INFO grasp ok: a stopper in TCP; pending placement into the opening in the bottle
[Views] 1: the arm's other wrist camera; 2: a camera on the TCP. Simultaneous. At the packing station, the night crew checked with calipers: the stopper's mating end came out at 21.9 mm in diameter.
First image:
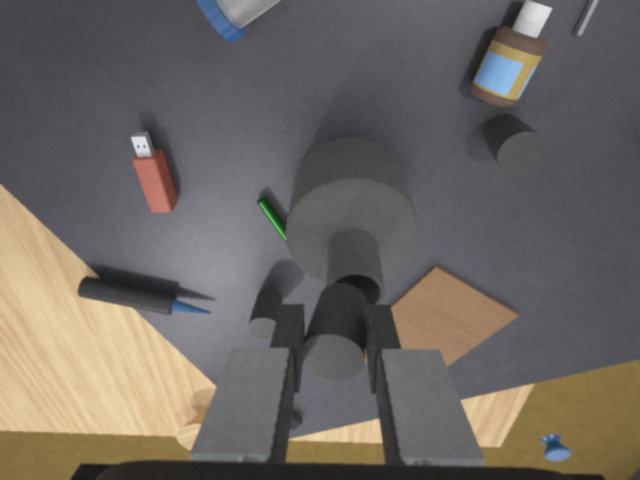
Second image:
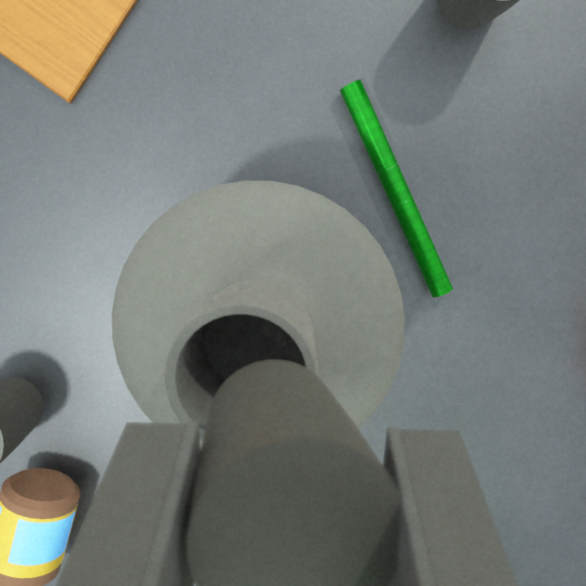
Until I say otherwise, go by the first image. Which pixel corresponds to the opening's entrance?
(355,293)
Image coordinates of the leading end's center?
(342,301)
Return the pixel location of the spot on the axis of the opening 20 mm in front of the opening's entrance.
(357,328)
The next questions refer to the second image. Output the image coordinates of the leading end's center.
(272,419)
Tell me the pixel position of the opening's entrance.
(241,379)
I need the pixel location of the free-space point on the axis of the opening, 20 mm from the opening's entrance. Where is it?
(227,422)
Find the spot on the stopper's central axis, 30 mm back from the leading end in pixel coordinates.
(299,539)
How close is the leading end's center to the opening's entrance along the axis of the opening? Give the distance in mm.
8.5 mm
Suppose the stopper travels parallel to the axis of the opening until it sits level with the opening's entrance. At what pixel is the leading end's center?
(274,402)
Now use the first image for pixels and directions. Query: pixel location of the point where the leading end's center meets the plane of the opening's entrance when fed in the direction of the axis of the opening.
(342,287)
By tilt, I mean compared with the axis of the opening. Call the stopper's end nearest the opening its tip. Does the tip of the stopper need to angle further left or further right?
Further left
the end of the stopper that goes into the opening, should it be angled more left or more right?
left
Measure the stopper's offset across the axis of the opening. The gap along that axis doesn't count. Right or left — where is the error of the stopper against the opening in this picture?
Left
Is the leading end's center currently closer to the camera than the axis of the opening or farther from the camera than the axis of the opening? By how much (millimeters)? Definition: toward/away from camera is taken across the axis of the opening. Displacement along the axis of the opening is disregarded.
closer, 4.1 mm
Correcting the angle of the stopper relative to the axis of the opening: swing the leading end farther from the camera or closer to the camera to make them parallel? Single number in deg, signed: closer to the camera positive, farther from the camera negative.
4
